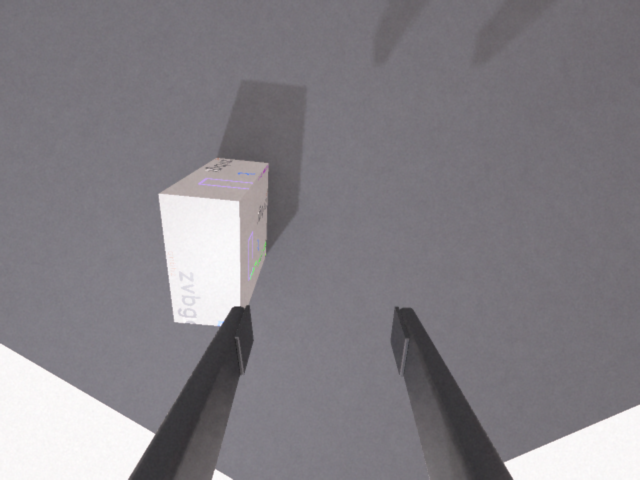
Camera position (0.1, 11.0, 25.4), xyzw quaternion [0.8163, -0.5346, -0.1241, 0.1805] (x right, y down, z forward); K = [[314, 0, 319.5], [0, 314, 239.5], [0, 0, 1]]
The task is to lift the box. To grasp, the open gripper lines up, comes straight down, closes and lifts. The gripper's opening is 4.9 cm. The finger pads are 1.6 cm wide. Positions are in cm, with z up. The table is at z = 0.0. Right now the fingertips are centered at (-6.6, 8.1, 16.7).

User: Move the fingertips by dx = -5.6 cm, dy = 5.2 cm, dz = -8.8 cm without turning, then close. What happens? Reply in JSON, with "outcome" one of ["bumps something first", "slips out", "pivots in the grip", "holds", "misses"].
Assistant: {"outcome": "holds"}
